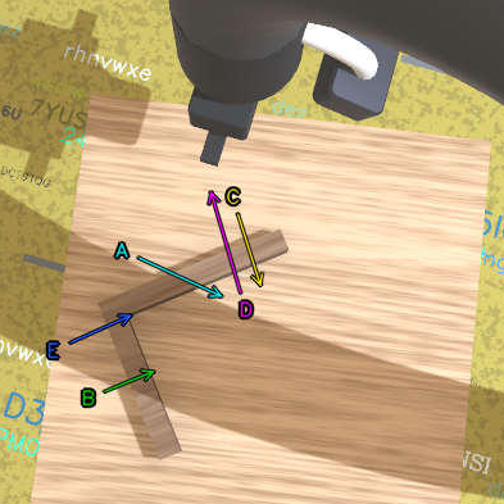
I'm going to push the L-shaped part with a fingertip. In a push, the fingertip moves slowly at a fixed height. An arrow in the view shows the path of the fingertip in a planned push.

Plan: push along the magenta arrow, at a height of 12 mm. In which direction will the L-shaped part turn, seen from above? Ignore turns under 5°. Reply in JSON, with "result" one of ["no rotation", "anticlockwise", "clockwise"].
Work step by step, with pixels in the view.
The push goes from (240, 292) to (211, 192).
In the view, it goes mostly up.
The center of mass is at (173, 323).
The push's line passes right of the center of mass.
Pushing up, right of the center of mass, turns it counterclockwise.
Answer: {"result": "anticlockwise"}
